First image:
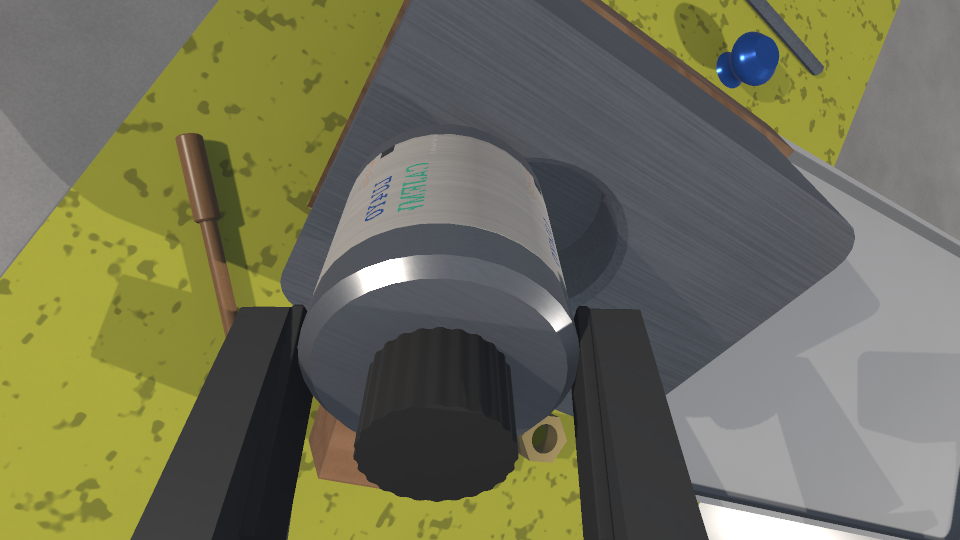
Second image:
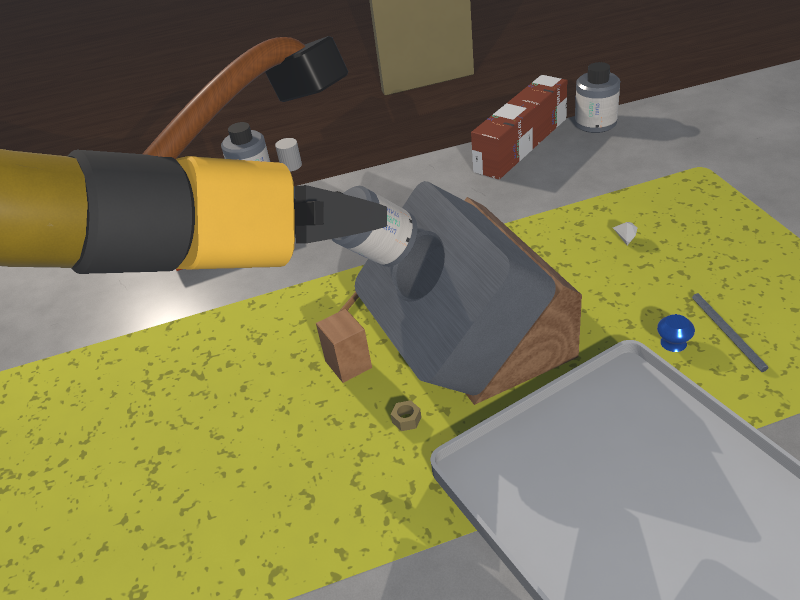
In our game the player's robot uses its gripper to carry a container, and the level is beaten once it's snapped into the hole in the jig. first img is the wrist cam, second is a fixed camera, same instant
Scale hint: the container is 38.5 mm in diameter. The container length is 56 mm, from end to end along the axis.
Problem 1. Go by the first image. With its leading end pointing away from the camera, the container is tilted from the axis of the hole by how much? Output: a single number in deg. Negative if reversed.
2.6
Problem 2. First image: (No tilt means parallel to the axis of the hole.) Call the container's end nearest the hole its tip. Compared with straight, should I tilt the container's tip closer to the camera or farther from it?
Closer to the camera.
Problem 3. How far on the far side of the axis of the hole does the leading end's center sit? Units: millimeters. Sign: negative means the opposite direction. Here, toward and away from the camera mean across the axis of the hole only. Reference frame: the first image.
-15
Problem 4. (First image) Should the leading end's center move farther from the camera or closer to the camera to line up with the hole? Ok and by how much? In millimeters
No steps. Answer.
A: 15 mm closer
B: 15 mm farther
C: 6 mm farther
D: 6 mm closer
B
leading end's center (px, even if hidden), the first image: (448, 211)
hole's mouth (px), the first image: (526, 249)
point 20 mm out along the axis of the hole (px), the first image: (532, 308)
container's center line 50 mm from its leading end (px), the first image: (438, 413)
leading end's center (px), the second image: (397, 239)
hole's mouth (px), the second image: (417, 265)
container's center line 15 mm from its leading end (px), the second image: (381, 231)
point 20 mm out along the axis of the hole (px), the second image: (394, 256)
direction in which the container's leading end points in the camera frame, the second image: [0.69, 0.31, 0.66]
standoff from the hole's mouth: 7 mm
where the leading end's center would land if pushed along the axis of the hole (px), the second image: (405, 243)
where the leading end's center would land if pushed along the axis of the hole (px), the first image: (449, 193)
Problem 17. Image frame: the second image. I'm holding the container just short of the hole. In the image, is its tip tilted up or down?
Down
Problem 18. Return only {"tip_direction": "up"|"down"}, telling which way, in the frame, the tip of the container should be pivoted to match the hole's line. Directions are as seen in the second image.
{"tip_direction": "up"}
